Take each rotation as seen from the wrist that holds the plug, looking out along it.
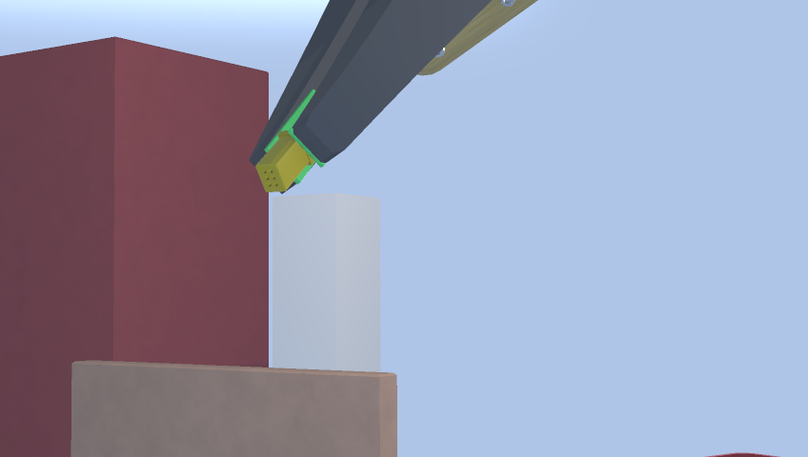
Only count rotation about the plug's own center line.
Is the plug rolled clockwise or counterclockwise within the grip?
Counterclockwise
